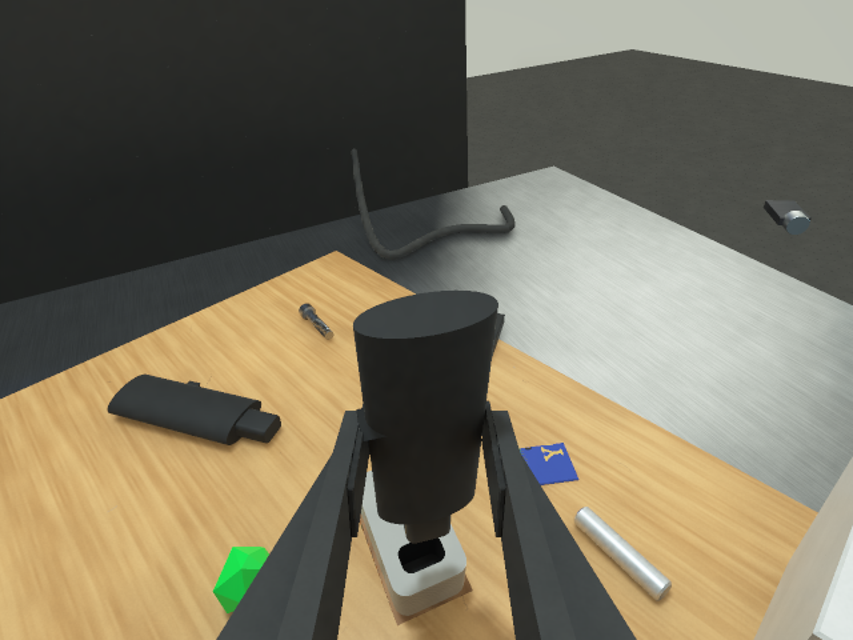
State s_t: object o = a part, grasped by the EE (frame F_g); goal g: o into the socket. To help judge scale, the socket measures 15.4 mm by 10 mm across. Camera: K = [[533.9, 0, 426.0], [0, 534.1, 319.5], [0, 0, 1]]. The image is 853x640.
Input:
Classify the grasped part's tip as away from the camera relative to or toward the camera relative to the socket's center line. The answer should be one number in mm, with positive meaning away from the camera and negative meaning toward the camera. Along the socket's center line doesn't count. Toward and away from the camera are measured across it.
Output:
-3.0
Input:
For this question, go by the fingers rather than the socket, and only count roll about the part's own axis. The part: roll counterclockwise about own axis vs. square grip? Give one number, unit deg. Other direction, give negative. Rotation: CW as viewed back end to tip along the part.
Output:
14.5
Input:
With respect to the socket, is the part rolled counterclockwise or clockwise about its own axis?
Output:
clockwise
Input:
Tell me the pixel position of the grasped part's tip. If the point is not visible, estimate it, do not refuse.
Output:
[426, 527]
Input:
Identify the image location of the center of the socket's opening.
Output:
[421, 553]
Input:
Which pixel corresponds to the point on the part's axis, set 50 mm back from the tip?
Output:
[427, 430]
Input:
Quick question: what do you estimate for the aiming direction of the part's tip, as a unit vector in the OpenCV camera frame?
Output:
[0.00, 0.72, 0.69]
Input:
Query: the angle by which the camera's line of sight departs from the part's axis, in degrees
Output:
25.2°
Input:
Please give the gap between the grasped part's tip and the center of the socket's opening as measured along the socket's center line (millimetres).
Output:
25.6 mm
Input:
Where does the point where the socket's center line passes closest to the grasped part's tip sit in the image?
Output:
[421, 517]
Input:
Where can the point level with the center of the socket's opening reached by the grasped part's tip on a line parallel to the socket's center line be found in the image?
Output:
[426, 562]
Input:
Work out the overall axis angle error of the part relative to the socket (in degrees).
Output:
0.0°
